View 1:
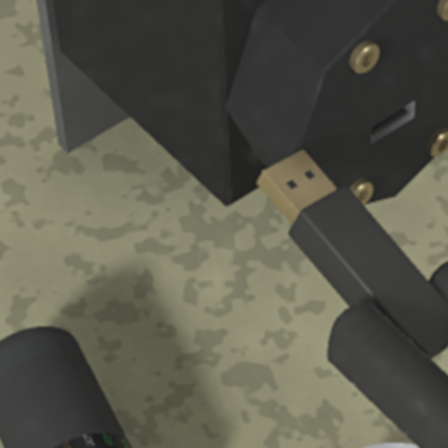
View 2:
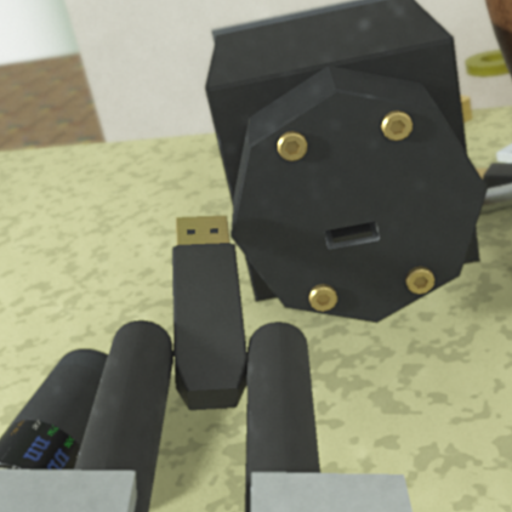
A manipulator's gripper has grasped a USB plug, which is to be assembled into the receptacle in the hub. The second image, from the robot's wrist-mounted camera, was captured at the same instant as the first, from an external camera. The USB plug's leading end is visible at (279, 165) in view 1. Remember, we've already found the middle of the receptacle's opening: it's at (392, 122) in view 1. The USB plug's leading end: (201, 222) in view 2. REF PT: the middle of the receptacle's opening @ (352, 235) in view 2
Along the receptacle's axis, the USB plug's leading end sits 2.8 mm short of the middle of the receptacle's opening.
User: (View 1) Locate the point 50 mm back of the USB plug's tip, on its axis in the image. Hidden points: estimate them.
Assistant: (434, 347)
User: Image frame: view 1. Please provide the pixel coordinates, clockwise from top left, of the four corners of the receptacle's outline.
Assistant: (371, 127), (415, 100), (413, 117), (370, 144)
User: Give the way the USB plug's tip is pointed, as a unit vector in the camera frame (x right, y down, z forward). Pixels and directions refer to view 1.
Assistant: [-0.64, -0.77, 0.09]
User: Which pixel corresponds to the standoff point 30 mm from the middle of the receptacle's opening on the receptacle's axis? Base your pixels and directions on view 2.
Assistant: (367, 297)
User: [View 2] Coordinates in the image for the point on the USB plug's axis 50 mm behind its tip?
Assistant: (212, 394)
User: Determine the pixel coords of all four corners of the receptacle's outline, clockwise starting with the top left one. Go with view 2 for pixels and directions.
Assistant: (324, 230), (376, 220), (379, 240), (328, 249)
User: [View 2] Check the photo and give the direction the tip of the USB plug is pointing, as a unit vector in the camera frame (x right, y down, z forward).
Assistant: [-0.09, -0.63, 0.77]
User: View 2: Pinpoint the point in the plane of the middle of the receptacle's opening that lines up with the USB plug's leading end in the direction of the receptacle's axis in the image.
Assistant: (202, 217)
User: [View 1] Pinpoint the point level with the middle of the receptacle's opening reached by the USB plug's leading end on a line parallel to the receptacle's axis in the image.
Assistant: (270, 157)
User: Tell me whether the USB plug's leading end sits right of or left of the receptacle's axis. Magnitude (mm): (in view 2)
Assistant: left, 36 mm
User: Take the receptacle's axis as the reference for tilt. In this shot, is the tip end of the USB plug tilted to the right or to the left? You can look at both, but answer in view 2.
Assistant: It's tilted to the left.
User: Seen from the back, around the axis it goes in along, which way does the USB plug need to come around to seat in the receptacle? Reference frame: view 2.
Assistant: Counterclockwise
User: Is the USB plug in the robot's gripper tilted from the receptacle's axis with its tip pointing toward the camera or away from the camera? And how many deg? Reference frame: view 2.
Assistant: toward, 16.6°
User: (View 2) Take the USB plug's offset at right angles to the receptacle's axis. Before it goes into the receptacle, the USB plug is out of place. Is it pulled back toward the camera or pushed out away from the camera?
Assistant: Pulled back
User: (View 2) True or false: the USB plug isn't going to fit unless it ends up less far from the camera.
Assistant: False
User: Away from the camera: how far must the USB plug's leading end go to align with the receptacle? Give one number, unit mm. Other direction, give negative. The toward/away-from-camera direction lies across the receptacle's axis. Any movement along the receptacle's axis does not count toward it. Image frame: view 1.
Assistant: 28
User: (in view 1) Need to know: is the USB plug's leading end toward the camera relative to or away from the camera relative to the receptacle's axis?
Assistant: toward
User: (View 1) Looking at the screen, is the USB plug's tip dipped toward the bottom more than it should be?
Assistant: No
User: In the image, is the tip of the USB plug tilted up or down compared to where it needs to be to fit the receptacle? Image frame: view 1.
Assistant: up
